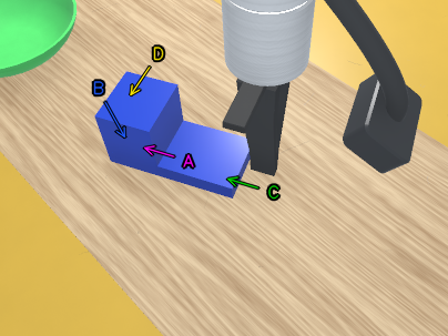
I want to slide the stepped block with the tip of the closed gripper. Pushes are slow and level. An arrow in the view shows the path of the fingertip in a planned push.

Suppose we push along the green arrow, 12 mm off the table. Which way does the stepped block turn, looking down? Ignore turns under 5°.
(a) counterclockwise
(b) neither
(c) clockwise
b
